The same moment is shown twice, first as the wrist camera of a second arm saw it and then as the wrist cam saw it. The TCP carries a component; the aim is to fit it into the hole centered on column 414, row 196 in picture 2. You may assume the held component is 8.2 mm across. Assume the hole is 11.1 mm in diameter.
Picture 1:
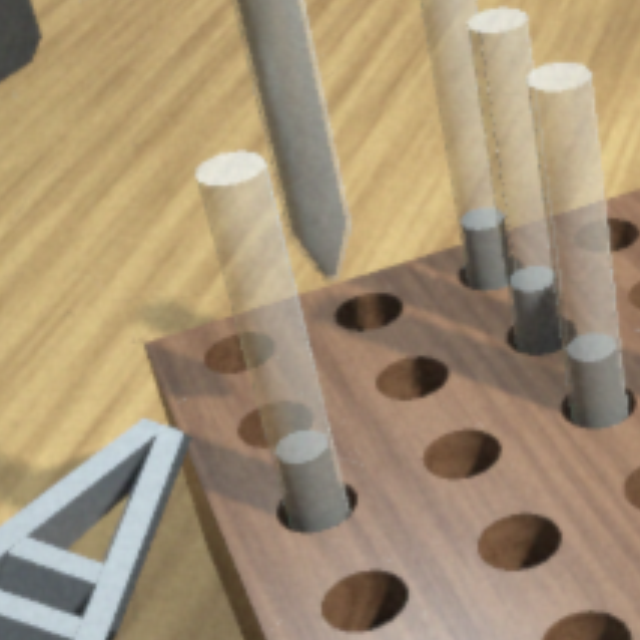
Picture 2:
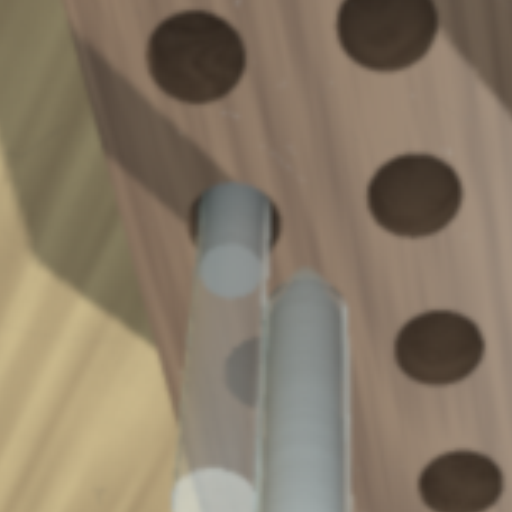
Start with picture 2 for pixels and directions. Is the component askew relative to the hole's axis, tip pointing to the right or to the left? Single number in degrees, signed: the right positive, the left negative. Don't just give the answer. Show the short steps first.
Tip at (306, 275)
30 mm back along its center line: (303, 451)
If it were straight, that would be at (303, 451)
The difference has a component of 0.0 px to the right
At about 11.26 px/mm, that's 0.0 / 11.26 = 0.0 mm
Its rear end leans asin(0.0 / 30) = 0° that way
=> 0

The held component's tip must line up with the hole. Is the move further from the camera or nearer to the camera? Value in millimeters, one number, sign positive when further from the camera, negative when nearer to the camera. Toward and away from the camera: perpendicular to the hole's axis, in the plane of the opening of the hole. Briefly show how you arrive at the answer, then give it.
Picture 2: tip at (306, 275), hole at (414, 196)
Picture 1: tip at (330, 278), hole at (462, 454)
Let g be the gap along the axis, d the offset away from picture 2's camera, and s the offset to the right in picture 2
s ≈ -12.0 mm
In picture 2 it looks 6.8 mm out along the axis: 0.48 g + 0.87 d + 0.05 s = 6.8
In picture 1 it looks 26.2 mm out along the axis: 0.79 g - 0.61 d + 0.08 s = 26.2
Solving: g = 28.7 mm, d = -7.3 mm
=> 7.3
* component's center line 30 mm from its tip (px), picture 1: (284, 73)
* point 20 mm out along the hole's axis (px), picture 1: (440, 338)
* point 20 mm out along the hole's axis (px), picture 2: (421, 287)
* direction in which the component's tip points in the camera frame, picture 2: [0.03, -0.62, 0.78]
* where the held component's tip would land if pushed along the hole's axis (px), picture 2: (307, 143)
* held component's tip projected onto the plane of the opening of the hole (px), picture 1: (368, 446)

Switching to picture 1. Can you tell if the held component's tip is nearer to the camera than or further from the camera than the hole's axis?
further

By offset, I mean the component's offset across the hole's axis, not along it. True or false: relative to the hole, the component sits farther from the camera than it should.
True
